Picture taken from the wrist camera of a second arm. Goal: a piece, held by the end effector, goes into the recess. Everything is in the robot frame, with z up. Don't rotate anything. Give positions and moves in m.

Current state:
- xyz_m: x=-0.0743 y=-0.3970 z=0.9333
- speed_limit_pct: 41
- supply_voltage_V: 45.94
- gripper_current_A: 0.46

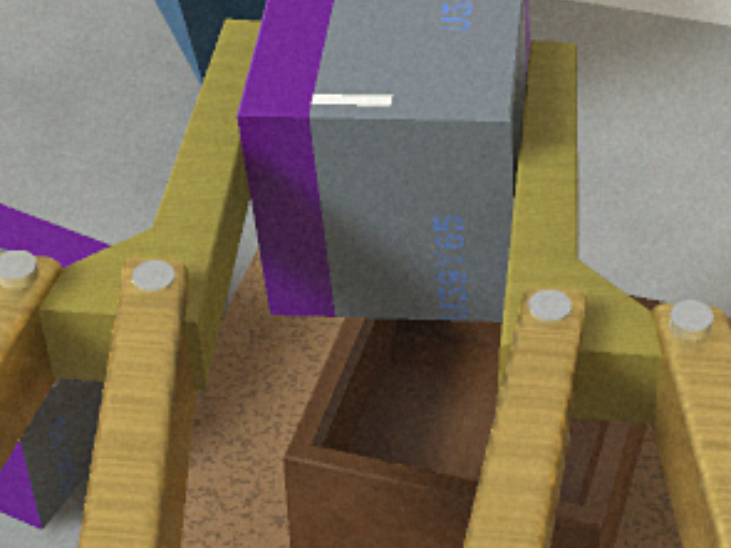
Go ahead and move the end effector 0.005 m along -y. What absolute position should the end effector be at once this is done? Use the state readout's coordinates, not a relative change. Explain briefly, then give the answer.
Now at x=-0.0743 y=-0.3970 z=0.9333
Move by x=0.0000 y=-0.0050 z=0.0000
x: -0.0743 + 0.0000 = -0.0743
y: -0.3970 - 0.0050 = -0.4020
z: 0.9333 + 0.0000 = 0.9333
Answer: x=-0.0743 y=-0.4020 z=0.9333
